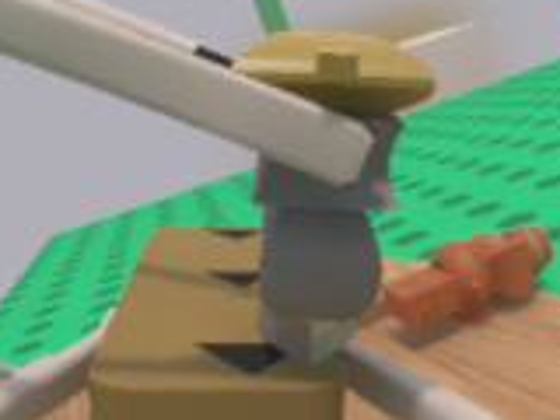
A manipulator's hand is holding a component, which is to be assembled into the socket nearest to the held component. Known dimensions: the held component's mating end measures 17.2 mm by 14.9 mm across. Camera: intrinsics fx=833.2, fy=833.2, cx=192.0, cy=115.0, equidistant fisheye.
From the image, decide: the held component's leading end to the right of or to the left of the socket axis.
Right

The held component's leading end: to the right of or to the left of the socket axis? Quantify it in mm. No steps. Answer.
9.4 mm right

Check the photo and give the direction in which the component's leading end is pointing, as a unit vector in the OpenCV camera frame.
[-0.03, 0.99, 0.12]

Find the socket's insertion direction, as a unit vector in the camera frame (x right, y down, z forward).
[0.00, 1.00, 0.04]

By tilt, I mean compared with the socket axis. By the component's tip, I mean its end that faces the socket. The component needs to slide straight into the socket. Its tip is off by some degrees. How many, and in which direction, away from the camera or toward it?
5 degrees, away from the camera.

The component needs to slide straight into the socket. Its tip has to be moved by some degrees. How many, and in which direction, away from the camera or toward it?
5 degrees, toward the camera.

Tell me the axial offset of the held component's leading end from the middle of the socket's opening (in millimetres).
0.9

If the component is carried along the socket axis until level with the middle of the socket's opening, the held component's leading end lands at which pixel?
(306, 352)

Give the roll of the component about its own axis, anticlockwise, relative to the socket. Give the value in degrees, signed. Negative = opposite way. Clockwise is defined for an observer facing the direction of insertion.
-4

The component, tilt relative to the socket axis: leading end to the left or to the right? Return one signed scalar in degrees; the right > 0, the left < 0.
-3

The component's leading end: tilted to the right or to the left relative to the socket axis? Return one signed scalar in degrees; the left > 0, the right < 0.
3

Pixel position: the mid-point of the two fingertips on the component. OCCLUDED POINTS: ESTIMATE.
(367, 147)

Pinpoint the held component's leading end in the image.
(307, 346)

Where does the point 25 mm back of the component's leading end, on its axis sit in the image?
(317, 202)

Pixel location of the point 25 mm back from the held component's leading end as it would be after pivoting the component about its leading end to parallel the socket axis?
(309, 199)

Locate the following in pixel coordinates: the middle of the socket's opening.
(250, 353)

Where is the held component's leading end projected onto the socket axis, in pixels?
(250, 348)
